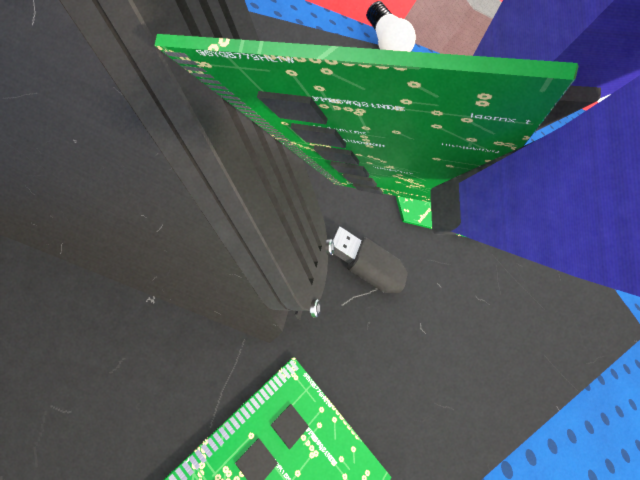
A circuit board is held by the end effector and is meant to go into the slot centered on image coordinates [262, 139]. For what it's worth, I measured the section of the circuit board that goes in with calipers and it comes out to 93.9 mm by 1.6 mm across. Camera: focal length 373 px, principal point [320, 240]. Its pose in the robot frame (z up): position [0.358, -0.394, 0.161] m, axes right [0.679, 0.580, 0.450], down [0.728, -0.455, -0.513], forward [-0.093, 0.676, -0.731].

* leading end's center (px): [287, 144]
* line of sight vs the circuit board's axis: 65°
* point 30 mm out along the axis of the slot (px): [391, 122]
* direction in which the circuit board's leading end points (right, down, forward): [-0.93, -0.22, 0.30]
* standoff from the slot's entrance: 2.9 mm
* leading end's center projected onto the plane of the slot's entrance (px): [277, 146]
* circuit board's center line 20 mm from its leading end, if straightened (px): [365, 134]
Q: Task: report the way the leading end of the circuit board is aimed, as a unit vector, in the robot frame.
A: [-0.82, -0.23, -0.52]
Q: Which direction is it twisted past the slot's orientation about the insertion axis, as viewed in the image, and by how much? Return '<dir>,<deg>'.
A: counterclockwise,39
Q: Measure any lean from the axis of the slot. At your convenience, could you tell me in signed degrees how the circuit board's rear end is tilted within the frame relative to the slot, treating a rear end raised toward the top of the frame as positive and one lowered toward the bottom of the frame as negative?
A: -14°
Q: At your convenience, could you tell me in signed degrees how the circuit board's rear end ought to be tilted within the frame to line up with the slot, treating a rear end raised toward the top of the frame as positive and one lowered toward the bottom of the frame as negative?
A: +14°
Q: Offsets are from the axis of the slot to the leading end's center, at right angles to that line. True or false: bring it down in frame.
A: False
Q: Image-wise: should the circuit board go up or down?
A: Up
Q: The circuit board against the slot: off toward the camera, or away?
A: away
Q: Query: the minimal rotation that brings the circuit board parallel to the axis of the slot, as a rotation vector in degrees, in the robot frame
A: [-1, -13, 8]
